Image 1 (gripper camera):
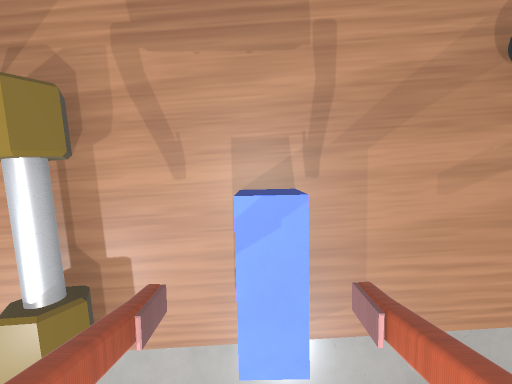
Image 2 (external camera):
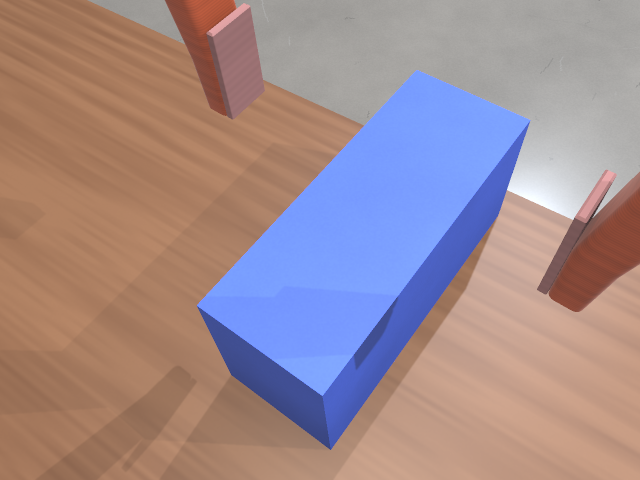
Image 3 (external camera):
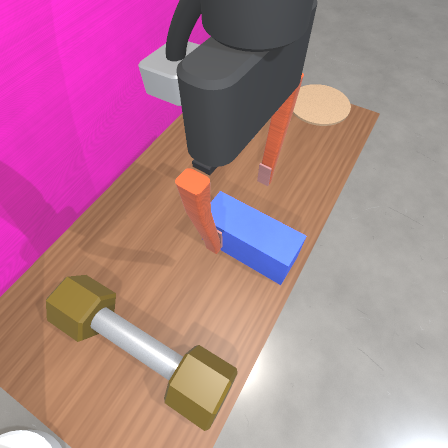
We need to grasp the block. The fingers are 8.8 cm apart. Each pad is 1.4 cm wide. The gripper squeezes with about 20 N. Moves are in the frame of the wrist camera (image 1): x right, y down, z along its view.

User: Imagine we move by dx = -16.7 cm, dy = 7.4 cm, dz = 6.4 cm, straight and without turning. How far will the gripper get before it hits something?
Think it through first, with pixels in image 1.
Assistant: Path of the gripper's tip: [259, 296] to [26, 363]
Height above the table: 8.3 cm to 2.6 cm
After 11.2 cm, a finger hits the dumbbell at [31, 352].
Answer: About 11.2 cm
